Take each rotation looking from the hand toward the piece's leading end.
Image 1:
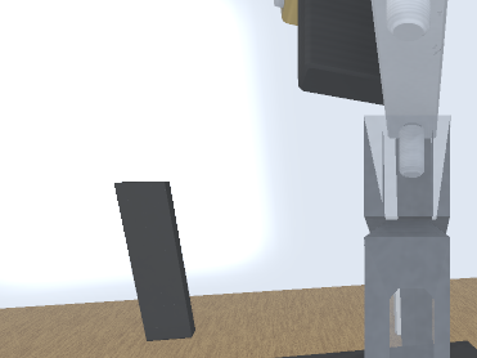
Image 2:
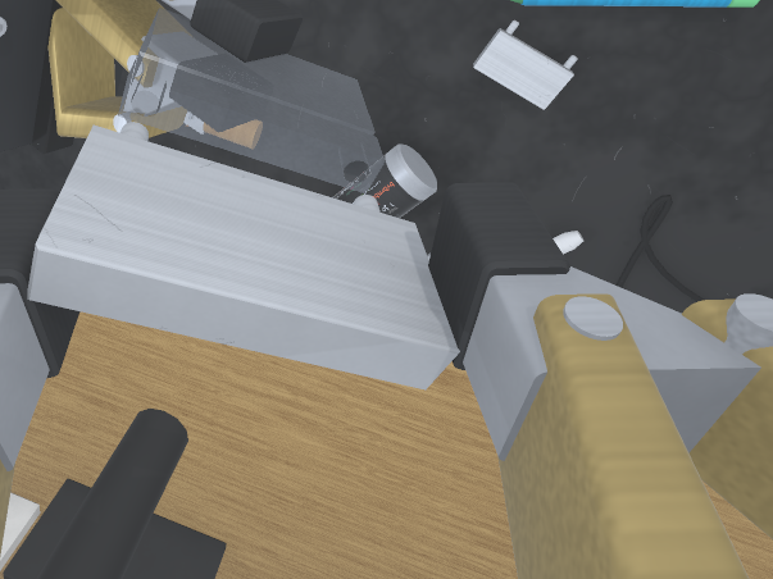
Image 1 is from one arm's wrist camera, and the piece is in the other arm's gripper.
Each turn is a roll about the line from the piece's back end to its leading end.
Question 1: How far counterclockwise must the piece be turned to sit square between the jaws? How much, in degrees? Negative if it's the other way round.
21
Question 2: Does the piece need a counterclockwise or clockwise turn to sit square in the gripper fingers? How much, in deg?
counterclockwise, 21 deg
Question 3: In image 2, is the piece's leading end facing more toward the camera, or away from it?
away
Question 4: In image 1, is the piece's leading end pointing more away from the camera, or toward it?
toward
